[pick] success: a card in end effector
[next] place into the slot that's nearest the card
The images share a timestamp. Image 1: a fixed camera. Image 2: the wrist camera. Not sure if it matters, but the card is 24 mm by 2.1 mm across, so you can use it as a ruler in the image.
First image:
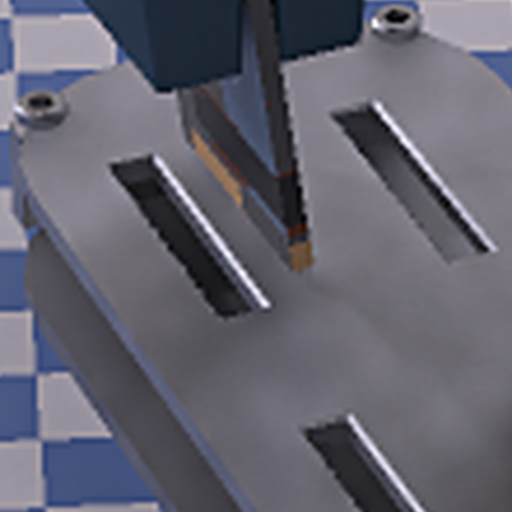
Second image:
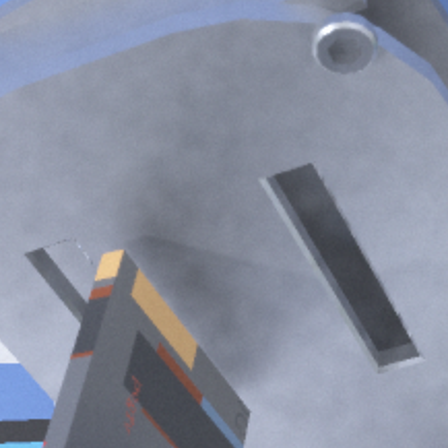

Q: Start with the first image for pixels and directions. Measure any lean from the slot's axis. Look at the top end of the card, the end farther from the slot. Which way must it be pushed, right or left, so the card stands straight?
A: Right

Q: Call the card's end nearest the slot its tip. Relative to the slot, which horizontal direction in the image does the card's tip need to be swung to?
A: Left

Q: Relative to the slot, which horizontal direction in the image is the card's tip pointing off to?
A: Right

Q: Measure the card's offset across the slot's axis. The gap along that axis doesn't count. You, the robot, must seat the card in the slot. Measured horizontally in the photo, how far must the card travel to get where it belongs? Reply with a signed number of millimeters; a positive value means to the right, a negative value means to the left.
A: -5.7 mm

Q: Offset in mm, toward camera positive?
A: -2.6 mm

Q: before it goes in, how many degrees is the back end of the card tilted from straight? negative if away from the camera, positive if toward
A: +3°
